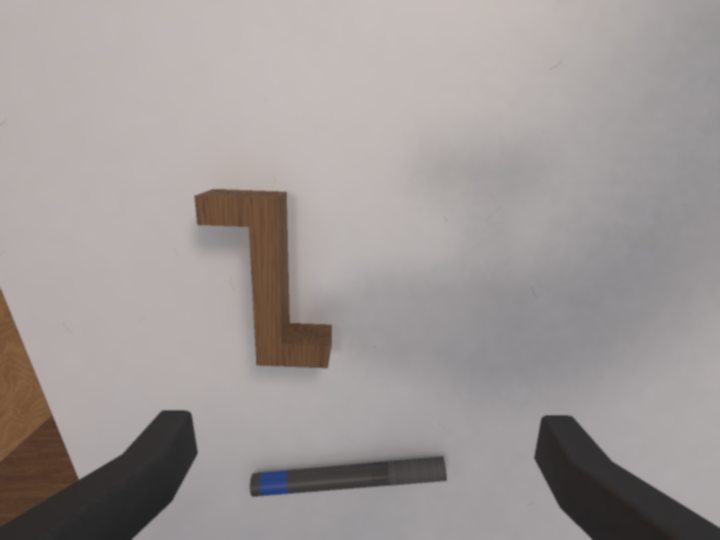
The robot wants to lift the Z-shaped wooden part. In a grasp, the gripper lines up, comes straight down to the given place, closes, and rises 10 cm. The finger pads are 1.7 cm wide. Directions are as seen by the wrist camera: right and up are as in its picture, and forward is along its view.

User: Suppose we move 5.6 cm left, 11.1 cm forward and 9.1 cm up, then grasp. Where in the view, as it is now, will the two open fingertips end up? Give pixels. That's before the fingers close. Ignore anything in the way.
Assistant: (176, 194) and (351, 195)

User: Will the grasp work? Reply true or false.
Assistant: true

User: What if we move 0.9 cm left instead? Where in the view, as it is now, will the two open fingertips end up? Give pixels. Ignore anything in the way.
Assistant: (165, 435) and (506, 440)

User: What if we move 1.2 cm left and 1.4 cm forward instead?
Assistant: (176, 416) and (481, 420)
